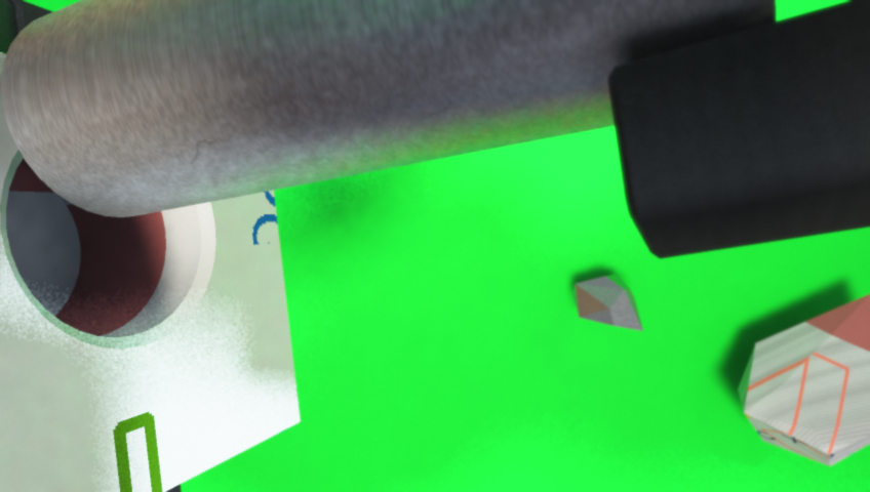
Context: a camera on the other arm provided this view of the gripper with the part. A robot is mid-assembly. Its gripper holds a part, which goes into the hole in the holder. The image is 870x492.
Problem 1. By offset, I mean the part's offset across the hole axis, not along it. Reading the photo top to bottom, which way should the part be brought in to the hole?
Toward the bottom

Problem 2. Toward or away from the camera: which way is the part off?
Toward the camera
